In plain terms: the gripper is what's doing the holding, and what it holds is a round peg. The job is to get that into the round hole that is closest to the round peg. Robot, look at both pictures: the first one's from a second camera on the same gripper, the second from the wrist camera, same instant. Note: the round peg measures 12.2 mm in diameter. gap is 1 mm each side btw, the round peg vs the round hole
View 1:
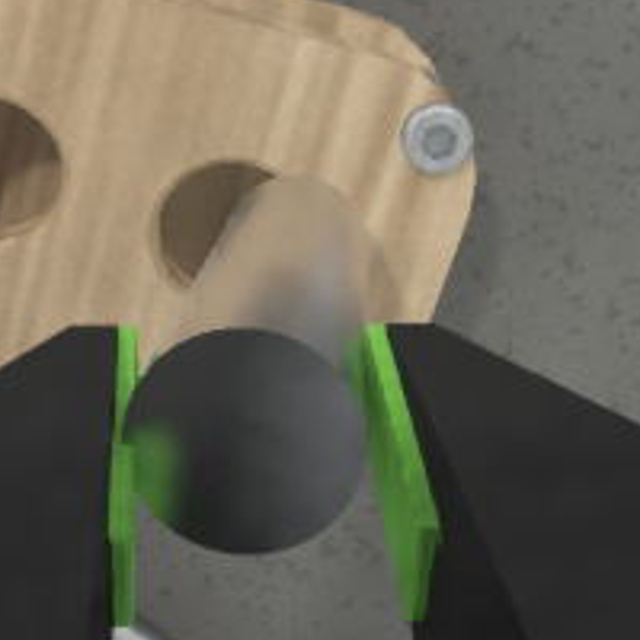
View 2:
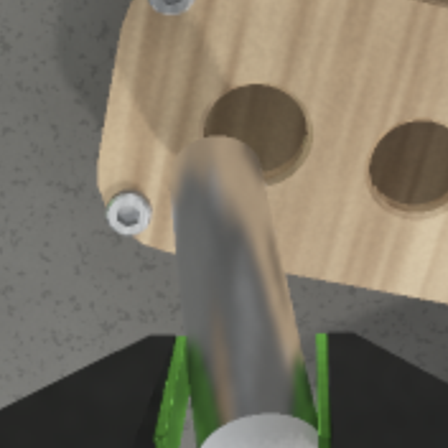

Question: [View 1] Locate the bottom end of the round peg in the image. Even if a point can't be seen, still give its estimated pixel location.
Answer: (295, 244)
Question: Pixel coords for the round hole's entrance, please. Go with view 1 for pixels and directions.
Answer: (232, 237)
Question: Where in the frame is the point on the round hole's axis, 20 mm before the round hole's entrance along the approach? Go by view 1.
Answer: (229, 339)
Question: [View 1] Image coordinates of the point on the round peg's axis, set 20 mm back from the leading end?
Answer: (280, 303)
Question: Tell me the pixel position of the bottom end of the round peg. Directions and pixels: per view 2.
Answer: (215, 175)
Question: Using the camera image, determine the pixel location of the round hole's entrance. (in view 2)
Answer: (255, 135)
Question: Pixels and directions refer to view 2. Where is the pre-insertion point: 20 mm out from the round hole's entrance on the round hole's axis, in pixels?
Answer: (258, 194)
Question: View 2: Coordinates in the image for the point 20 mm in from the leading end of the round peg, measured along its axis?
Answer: (230, 272)
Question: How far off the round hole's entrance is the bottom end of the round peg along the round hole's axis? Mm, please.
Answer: 7.4 mm
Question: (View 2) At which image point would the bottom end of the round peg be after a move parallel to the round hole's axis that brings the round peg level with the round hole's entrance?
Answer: (216, 154)
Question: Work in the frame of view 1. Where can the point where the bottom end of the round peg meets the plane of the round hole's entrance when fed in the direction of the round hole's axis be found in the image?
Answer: (292, 212)
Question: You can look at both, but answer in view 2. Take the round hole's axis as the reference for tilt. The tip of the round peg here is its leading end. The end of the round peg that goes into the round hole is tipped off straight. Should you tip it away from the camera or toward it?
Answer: away
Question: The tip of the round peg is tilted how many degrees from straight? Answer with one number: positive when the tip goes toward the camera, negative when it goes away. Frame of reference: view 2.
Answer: +11°
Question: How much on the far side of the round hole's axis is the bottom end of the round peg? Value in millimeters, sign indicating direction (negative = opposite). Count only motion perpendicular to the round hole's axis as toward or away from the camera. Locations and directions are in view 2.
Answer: 2.9
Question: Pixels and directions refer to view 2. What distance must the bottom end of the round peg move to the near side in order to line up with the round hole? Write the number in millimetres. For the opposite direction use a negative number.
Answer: 2.9
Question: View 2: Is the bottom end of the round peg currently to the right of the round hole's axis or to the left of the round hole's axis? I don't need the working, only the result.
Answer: left
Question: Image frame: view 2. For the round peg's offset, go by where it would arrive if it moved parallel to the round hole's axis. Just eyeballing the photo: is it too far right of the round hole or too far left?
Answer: It's too far left.
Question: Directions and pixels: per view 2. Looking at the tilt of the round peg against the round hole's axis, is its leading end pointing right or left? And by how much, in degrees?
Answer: 6° left
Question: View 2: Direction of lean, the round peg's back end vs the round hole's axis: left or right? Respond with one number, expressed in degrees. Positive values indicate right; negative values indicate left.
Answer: 6
